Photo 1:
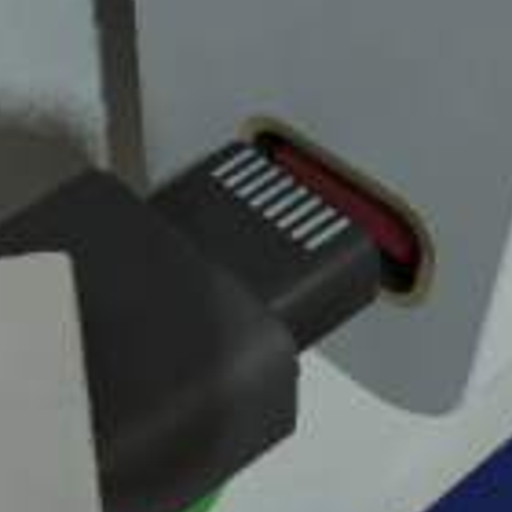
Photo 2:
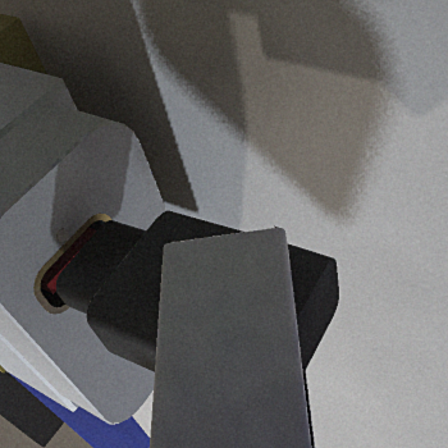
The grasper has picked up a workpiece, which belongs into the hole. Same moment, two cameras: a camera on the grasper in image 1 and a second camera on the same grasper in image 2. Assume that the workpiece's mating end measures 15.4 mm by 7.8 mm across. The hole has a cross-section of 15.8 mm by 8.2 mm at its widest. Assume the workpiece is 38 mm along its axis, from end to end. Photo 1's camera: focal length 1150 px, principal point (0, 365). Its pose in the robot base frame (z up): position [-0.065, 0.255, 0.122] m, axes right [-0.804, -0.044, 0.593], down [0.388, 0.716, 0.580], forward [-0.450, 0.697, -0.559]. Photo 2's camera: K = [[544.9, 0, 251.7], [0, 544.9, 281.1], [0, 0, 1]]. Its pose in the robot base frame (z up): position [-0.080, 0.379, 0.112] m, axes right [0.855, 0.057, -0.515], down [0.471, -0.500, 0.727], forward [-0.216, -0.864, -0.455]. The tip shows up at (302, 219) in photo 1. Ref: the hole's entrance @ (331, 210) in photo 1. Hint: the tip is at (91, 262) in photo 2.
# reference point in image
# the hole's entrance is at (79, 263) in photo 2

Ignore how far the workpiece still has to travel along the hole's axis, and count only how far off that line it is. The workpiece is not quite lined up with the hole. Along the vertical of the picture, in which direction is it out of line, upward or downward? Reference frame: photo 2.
Upward
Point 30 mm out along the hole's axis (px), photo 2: (233, 332)
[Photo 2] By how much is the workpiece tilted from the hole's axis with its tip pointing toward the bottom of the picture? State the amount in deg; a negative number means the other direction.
3
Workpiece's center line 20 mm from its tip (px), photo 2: (193, 299)
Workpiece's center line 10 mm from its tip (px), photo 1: (192, 293)
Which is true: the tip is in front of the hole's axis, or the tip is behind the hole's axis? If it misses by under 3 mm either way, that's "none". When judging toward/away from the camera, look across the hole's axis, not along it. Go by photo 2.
none
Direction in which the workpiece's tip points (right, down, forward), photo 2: [-0.86, -0.28, 0.42]
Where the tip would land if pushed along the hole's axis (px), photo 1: (321, 205)
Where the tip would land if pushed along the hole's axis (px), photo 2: (82, 258)
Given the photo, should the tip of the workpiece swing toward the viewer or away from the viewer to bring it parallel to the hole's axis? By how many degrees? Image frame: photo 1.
3° away
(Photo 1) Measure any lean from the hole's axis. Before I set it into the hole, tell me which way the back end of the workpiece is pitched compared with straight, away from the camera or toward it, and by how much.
Away from the camera by 3°
